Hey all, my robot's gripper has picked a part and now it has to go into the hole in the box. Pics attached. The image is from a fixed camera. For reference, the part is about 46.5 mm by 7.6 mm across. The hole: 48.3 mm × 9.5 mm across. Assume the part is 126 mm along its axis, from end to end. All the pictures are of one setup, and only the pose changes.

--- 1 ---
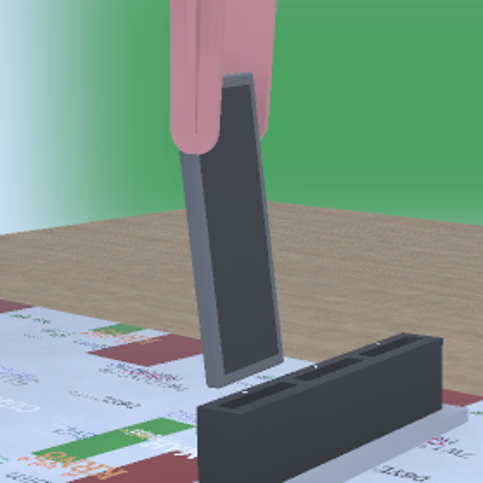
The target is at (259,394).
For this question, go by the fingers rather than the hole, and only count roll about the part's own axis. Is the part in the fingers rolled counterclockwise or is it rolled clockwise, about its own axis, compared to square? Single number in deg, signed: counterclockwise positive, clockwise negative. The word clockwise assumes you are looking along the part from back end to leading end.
-13
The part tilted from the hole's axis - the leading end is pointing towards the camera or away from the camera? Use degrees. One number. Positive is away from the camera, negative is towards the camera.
-1
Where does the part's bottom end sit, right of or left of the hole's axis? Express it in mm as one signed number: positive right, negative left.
-5.2
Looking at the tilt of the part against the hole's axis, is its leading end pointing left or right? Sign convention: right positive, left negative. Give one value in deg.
5
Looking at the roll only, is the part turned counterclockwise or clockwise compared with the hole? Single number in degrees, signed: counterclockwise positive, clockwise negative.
0
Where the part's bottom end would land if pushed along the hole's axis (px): (246,399)
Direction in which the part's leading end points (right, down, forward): [0.09, 0.98, 0.19]

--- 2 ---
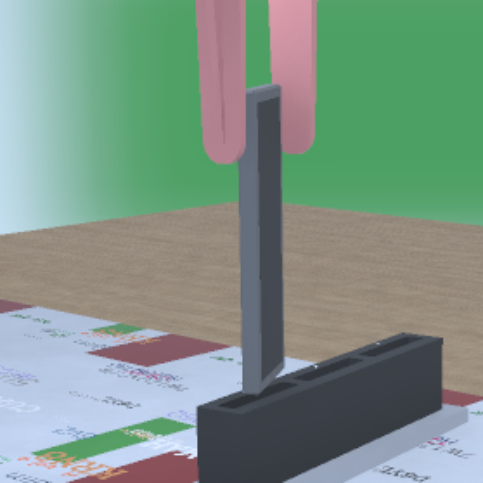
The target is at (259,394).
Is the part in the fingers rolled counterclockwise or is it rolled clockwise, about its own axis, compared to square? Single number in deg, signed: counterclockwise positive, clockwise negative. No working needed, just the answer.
24
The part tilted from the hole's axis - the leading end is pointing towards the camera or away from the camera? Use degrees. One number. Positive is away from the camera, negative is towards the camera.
0
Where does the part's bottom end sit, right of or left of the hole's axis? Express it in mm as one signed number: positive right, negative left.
2.3
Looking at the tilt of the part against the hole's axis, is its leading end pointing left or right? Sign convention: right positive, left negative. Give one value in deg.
0
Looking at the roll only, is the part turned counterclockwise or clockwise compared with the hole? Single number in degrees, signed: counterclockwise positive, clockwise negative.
22
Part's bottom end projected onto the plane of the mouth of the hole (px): (264,393)
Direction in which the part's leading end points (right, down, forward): [0.00, 0.98, 0.21]

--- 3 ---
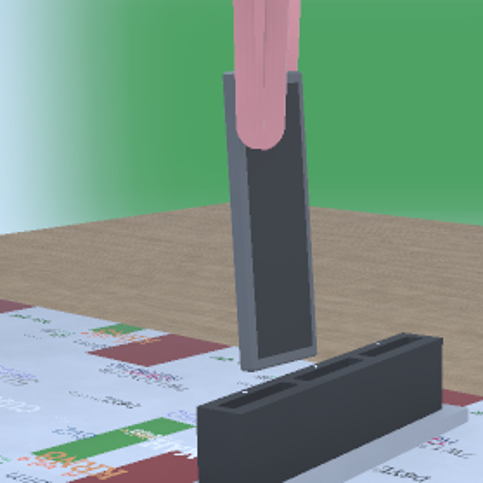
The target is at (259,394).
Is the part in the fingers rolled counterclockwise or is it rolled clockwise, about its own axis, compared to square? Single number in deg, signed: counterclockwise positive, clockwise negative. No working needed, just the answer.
-31
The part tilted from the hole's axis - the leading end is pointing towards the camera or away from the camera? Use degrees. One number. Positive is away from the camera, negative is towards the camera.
-5
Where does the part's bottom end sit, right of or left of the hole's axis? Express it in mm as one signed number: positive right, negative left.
9.2
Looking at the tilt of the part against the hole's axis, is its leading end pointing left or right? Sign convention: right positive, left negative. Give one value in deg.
2
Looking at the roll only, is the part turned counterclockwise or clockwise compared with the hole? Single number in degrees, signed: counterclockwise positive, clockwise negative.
-2
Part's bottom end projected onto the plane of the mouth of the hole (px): (280,388)
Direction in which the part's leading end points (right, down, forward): [0.05, 0.99, 0.13]

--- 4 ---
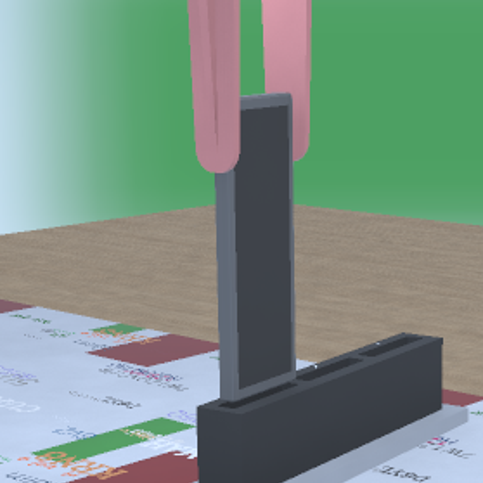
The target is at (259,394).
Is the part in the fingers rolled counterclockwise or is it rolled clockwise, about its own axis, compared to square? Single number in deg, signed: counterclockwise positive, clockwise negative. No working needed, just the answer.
0
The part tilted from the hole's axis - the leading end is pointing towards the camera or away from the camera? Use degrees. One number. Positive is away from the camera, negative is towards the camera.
0
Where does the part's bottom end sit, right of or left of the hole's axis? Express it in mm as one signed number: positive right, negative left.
0.0
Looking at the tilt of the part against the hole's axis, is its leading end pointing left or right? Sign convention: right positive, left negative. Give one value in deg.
0
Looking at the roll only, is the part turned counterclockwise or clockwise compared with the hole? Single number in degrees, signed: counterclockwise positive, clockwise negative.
0
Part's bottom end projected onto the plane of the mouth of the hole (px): (259,394)
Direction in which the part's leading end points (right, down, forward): [0.00, 0.98, 0.21]

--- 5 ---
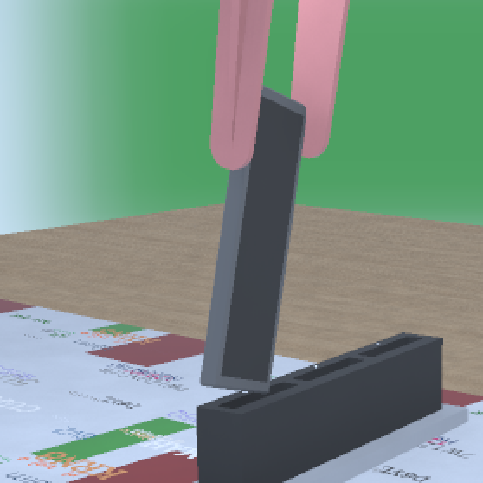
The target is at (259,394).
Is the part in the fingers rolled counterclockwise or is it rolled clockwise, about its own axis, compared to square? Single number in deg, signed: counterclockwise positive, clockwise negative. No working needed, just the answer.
6
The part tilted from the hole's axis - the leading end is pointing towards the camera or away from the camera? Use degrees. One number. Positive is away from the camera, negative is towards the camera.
-14
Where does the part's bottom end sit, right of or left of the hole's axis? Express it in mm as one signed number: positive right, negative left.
-10.2
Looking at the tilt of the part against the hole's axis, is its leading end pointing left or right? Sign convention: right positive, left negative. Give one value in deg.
-9
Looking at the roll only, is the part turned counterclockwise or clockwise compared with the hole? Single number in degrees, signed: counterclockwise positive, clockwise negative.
6
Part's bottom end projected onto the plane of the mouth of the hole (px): (235,406)
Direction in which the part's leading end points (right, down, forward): [-0.13, 0.99, -0.05]

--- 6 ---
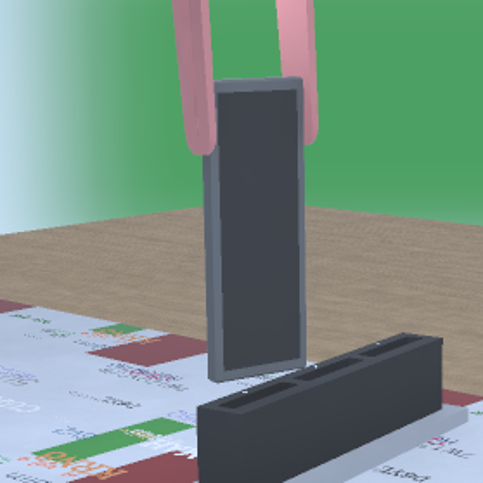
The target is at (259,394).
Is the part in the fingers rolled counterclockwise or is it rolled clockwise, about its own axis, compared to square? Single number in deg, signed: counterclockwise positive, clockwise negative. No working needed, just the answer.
0
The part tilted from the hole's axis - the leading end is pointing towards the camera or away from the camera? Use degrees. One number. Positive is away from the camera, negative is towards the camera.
0
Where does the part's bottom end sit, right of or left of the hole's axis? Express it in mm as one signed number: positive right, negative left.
-0.2
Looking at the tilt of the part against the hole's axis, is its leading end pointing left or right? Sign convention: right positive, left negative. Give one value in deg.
0
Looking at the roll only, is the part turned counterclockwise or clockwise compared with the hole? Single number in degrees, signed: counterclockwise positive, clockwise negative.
-21
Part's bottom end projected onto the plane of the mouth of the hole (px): (258,394)
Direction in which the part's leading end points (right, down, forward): [0.00, 0.98, 0.21]

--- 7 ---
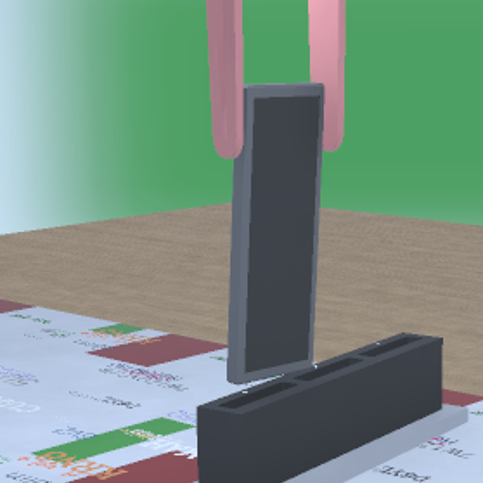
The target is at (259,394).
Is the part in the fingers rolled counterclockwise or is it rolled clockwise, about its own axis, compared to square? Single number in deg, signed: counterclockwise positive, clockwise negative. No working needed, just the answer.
13
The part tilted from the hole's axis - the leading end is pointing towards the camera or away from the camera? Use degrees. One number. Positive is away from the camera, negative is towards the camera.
1
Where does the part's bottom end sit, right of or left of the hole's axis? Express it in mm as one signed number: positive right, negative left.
5.0
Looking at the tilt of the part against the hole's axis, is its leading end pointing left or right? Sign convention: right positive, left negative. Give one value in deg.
-3
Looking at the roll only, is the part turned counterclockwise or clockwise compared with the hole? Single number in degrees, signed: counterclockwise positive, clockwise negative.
-10
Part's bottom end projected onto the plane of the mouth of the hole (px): (270,390)
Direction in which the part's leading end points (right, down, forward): [-0.05, 0.97, 0.22]

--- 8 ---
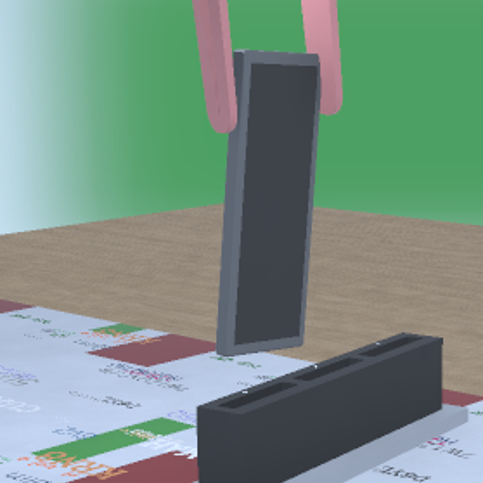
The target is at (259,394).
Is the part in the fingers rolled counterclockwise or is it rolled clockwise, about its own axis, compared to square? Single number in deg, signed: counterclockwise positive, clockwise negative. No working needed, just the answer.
14
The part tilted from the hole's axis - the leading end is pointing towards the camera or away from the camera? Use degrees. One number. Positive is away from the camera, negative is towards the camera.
-1
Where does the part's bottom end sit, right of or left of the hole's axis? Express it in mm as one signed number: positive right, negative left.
0.9
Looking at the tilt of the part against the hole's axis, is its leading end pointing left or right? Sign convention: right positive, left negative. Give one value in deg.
-5
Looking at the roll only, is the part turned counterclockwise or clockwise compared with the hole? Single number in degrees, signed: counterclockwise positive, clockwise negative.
-10
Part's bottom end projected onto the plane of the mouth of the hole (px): (261,396)
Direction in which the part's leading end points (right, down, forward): [-0.08, 0.98, 0.19]
